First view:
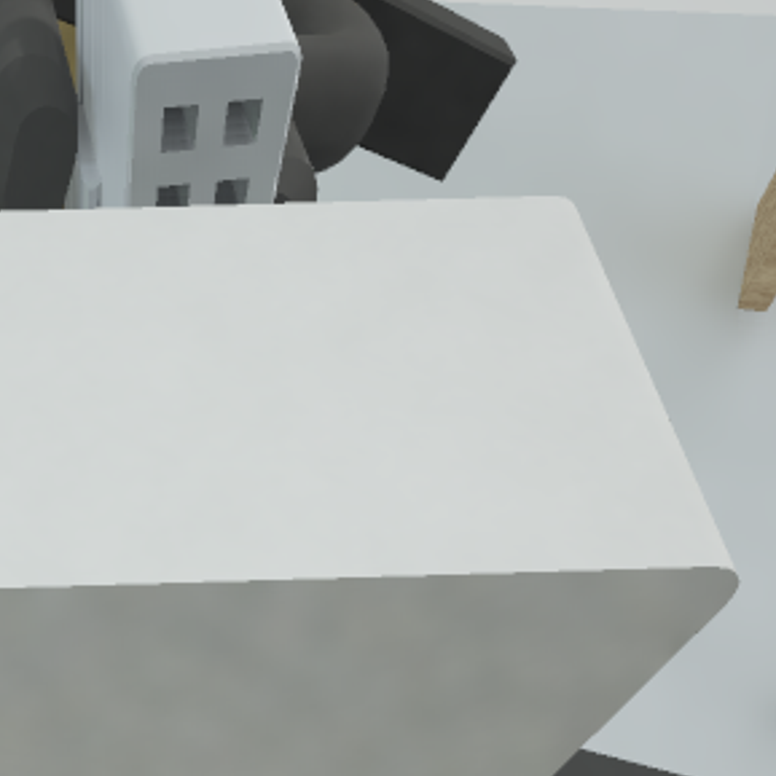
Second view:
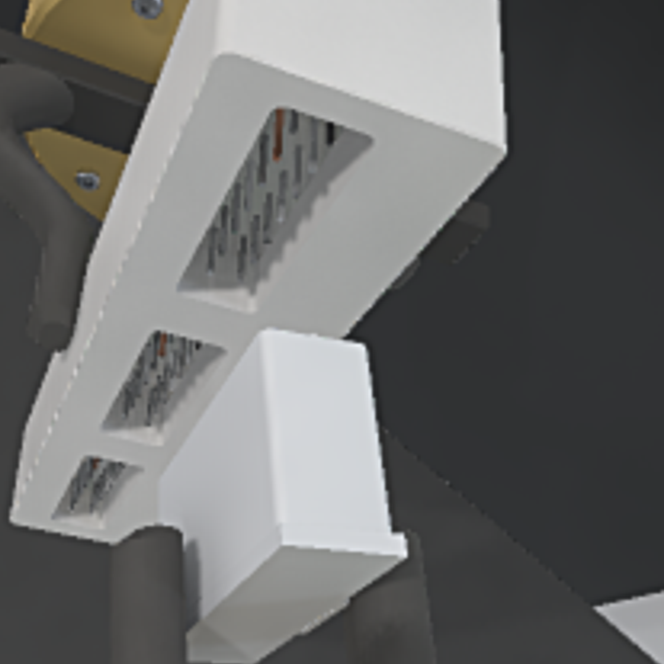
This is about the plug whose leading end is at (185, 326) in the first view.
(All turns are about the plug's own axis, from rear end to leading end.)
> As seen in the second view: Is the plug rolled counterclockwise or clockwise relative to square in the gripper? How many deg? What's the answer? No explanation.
clockwise, 20°
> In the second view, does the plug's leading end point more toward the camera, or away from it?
away
